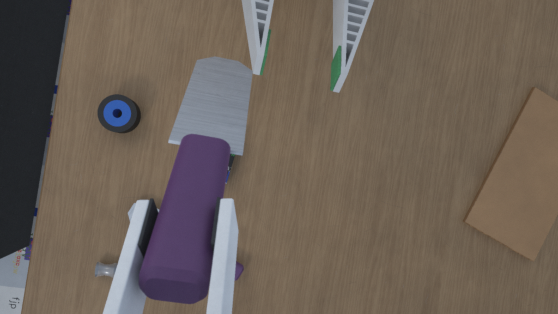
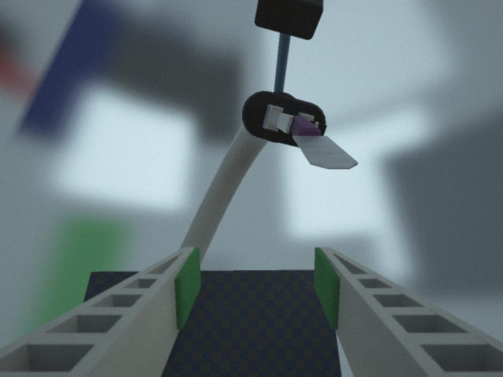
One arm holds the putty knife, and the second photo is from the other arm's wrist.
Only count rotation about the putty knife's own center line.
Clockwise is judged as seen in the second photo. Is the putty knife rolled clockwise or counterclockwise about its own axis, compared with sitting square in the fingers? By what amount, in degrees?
counterclockwise, 14°
